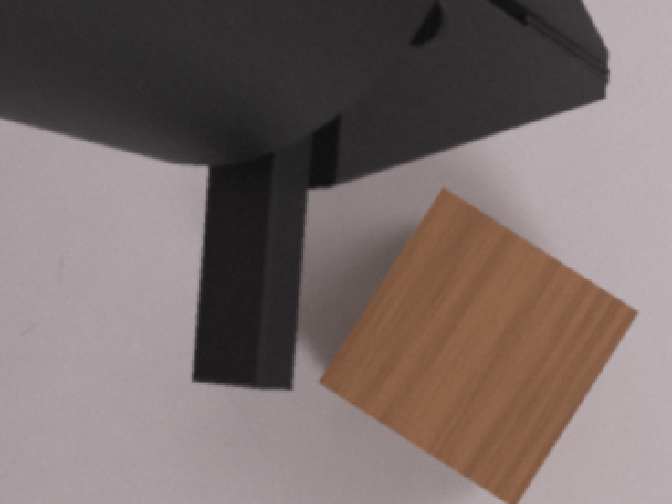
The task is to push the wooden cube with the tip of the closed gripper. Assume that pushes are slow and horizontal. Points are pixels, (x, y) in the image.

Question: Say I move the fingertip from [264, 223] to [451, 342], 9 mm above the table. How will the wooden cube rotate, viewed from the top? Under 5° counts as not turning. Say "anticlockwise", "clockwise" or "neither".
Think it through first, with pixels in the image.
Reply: In the image, it goes mostly right.
The center of mass is at [468, 347]. Projected to the push's height, it's at [462, 348].
The push's line passes through the center of mass.
Pushing right, through the center of mass, slides it with almost no turn.
Answer: neither
